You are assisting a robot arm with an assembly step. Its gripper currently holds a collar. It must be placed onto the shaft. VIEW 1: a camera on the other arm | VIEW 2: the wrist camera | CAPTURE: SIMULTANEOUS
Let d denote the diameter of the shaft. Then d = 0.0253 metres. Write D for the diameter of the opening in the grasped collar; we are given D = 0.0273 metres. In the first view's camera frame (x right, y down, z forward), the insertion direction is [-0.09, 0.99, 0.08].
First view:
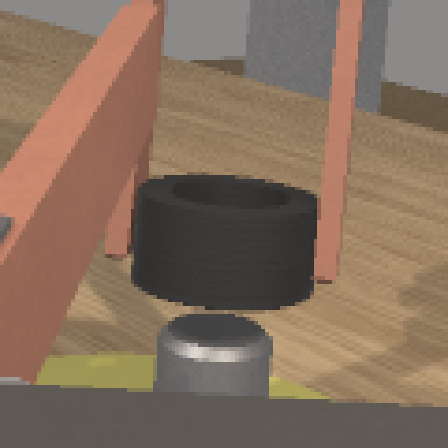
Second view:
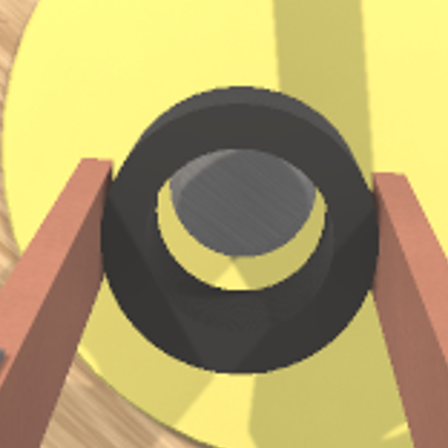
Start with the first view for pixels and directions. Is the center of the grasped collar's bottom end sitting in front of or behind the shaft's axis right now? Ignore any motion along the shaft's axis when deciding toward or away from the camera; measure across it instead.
behind

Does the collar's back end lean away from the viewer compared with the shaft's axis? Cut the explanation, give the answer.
yes

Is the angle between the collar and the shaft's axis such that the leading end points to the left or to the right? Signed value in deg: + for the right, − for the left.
0
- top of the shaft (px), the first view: (216, 329)
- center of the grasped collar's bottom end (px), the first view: (222, 283)
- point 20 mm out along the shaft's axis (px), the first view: (224, 240)
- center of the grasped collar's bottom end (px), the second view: (241, 209)
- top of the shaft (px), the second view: (243, 186)
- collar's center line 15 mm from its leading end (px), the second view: (239, 233)
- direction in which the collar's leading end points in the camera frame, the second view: [0.03, -0.15, 0.99]
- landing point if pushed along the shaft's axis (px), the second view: (241, 199)
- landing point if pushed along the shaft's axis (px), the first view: (218, 326)
